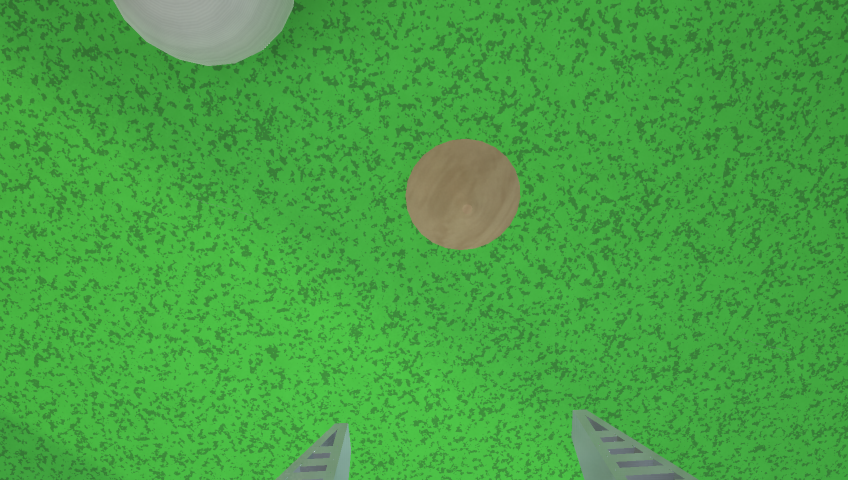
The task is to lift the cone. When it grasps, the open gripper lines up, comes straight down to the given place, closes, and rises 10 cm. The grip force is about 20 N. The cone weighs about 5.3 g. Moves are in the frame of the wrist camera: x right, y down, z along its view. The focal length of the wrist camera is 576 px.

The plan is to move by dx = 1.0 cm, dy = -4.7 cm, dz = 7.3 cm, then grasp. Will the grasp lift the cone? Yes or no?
No
